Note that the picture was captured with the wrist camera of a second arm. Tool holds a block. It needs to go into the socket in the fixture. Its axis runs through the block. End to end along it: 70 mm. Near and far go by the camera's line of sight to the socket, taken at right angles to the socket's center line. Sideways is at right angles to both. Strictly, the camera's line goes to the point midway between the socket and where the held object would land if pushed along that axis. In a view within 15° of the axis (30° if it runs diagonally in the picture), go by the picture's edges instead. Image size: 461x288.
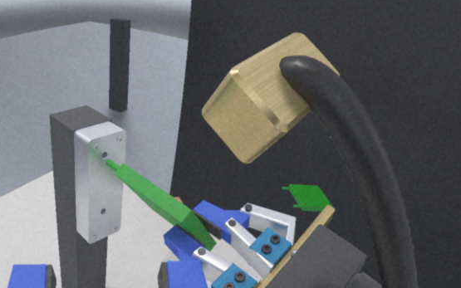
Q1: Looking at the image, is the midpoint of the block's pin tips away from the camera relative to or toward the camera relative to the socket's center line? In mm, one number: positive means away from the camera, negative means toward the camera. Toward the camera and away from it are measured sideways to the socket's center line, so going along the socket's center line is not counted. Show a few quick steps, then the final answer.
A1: Leading end at (124, 177), socket at (104, 184)
Gap along the axis ≈ 3.2 mm
Pushed straight in, it lands at (121, 175)
Its miss has a component of 7.7 px away from the camera
Scale that way ≈ 0.99 px/mm
Offset = 7.7 / 0.99 = 7.8 mm
Answer: 7.8

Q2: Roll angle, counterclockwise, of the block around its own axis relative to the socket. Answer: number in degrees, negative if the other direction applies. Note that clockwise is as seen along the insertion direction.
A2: 40

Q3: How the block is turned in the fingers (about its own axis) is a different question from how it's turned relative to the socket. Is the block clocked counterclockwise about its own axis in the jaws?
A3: Yes

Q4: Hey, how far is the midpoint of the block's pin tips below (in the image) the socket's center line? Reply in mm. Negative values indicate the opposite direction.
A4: -11.8

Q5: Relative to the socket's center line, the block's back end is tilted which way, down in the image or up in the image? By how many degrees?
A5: Up, 1°

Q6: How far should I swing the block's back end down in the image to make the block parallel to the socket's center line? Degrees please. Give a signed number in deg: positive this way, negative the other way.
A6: 1

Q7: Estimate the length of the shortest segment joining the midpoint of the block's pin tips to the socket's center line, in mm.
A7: 14.1 mm
